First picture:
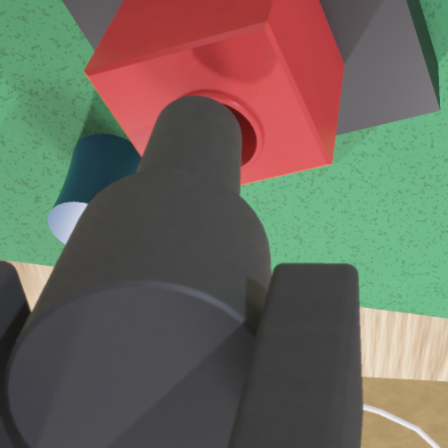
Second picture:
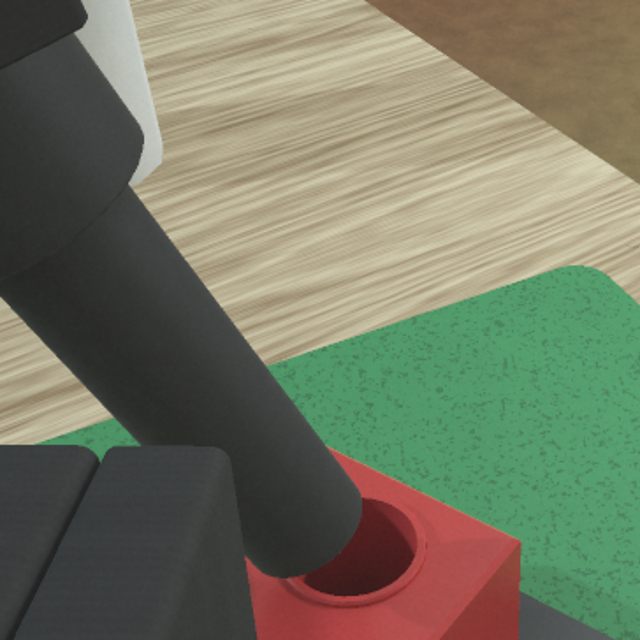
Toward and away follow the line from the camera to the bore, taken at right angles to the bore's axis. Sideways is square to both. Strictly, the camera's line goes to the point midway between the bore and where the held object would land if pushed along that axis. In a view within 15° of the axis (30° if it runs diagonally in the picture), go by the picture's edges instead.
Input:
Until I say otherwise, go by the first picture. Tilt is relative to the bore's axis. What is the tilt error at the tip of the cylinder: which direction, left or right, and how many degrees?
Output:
Left, 2°
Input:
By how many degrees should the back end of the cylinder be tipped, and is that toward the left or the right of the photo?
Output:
2°, toward the left.
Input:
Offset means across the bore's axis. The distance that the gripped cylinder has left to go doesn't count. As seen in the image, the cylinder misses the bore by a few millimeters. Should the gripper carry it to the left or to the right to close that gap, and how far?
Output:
To the right, 3.3 mm
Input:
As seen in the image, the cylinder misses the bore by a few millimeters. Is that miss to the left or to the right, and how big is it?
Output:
To the left, 3.3 mm
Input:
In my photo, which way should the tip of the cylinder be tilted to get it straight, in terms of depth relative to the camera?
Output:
Toward the camera
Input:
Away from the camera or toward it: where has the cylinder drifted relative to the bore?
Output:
Toward it
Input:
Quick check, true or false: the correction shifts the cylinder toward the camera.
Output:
False
